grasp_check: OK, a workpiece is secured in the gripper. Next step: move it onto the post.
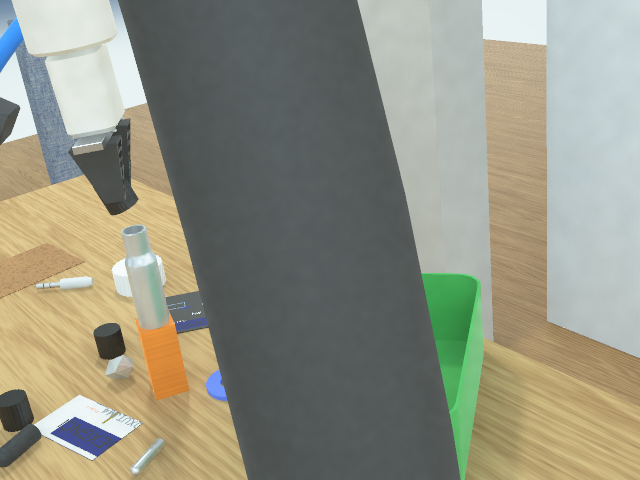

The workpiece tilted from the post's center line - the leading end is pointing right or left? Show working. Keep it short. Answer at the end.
Leading end at (124, 206)
10 mm back along its center line: (117, 196)
If it were straight, that would be at (121, 194)
The difference has a component of 3.9 px left
At about 1.27 px/mm, that's 3.9 / 1.27 = 3.1 mm
Its rear end leans asin(3.1 / 10) = 18° that way, so its leading end points right
Answer: Right
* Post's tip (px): (133, 229)
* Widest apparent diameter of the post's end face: 25 px
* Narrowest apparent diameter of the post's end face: 9 px
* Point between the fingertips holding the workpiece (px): (118, 195)
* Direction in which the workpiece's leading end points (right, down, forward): [0.41, 0.80, 0.44]
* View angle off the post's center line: 69 degrees
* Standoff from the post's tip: 20.8 mm
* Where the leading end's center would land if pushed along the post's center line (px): (129, 229)
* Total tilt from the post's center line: 18 degrees
